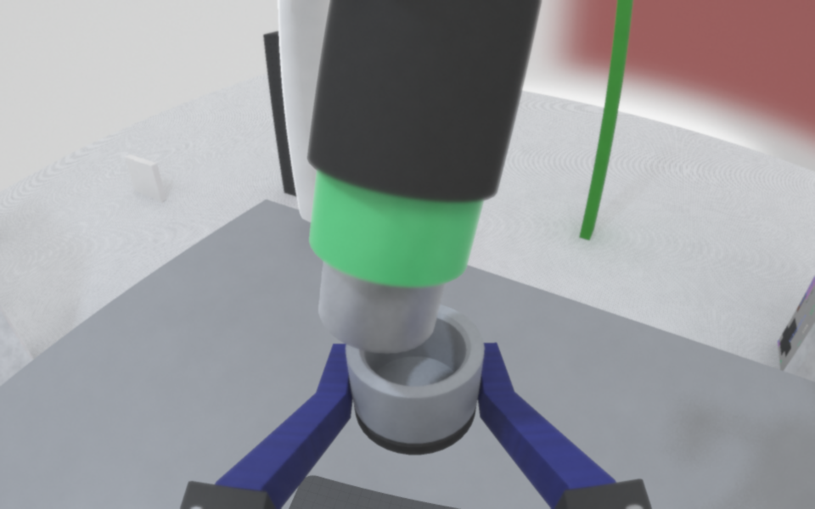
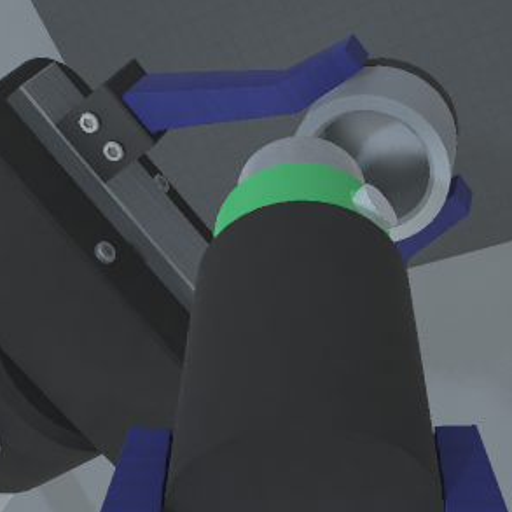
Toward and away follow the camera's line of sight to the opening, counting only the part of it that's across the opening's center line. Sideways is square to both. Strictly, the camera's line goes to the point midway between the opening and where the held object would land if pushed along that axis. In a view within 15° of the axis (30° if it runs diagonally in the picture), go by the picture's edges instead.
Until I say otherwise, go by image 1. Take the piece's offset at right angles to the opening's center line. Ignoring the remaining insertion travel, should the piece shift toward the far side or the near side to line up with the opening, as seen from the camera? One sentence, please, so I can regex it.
It should shift toward the far side.

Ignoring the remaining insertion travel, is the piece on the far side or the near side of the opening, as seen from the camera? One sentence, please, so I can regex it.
It is on the near side.

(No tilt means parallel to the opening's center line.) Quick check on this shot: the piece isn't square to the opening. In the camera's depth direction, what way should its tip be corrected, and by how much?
Away from the camera, 7.2°

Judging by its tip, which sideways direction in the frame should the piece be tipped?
Right

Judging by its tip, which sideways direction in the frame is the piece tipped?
Left

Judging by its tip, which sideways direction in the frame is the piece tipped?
Left

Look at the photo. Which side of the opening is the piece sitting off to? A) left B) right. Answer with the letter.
A

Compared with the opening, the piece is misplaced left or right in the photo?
Left
